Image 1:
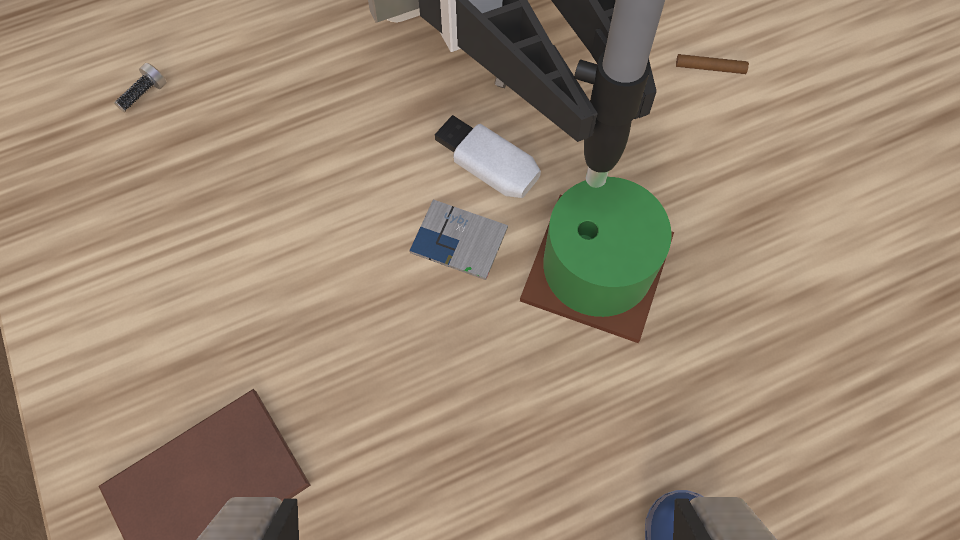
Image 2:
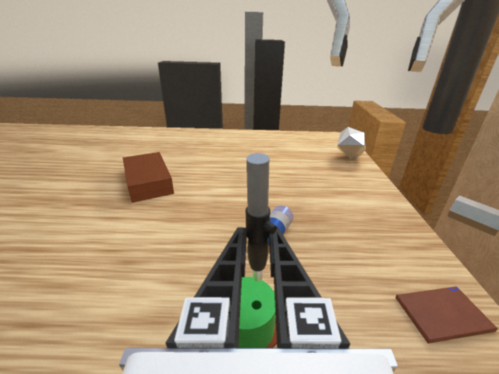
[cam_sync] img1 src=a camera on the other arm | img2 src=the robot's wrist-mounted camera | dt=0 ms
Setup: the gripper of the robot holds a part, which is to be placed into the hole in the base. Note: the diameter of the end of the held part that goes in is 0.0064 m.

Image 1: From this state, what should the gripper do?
Swing the part's tail end 3° towards the camera, pivoting on its tip. Move the part 1.9 mm right and 2.2 mm towards the camera. Then slide it straight in.
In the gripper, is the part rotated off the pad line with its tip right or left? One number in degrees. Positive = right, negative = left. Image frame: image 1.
0
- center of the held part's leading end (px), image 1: [595, 180]
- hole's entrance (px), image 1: [588, 229]
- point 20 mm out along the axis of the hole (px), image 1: [595, 203]
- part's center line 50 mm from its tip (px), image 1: [621, 75]
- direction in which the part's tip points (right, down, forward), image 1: [0.00, 0.43, 0.90]
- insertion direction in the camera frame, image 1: [0.01, 0.39, 0.92]
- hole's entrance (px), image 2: [256, 304]
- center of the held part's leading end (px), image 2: [257, 278]
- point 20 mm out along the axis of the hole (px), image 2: [257, 285]
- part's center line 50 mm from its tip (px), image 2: [257, 216]
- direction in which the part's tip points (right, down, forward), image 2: [0.00, 0.84, 0.55]
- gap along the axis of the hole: 30.0 mm
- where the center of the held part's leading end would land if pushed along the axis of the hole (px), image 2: [256, 308]
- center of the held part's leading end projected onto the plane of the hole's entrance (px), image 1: [584, 222]
